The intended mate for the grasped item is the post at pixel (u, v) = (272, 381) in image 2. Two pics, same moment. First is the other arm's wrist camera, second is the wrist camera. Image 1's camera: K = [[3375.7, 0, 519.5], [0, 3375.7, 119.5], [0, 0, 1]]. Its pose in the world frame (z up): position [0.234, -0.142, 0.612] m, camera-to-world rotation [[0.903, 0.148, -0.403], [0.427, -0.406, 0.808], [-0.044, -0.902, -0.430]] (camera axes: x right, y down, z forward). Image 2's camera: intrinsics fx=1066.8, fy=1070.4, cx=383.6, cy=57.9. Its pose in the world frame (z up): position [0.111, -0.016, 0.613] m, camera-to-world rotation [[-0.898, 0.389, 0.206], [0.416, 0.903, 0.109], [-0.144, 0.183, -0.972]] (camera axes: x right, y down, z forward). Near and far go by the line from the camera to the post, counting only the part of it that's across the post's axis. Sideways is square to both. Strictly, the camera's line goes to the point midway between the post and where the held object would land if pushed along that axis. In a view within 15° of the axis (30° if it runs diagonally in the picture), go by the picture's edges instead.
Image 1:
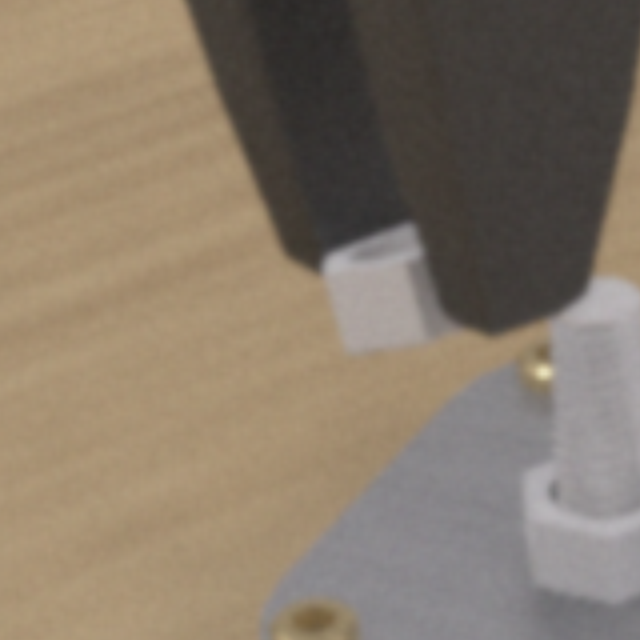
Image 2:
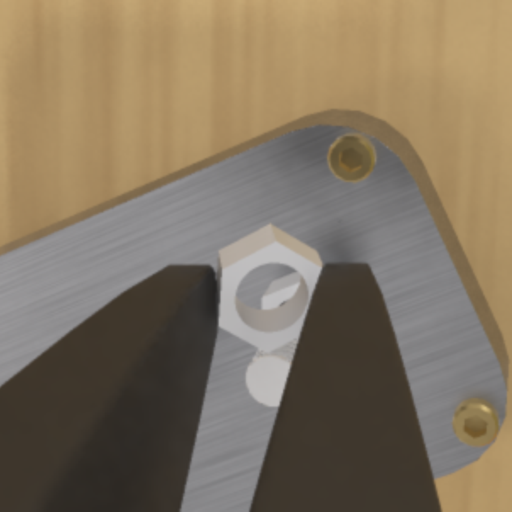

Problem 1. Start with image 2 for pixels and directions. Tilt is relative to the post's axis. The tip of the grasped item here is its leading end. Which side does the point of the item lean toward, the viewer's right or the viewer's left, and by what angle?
The viewer's left, 18°
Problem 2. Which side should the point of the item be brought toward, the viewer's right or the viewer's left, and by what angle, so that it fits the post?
The viewer's right, 18°
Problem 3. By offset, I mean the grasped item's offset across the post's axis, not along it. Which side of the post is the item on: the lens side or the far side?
the lens side
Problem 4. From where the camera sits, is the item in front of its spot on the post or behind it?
in front
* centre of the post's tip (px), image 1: (596, 298)
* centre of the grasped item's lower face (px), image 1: (427, 326)
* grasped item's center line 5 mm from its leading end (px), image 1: (405, 245)
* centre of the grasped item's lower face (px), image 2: (266, 276)
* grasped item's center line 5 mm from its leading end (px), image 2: (271, 297)
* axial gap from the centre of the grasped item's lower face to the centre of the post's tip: 0.003 m
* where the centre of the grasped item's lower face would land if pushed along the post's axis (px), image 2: (273, 265)
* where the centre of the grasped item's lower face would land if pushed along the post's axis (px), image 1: (430, 369)
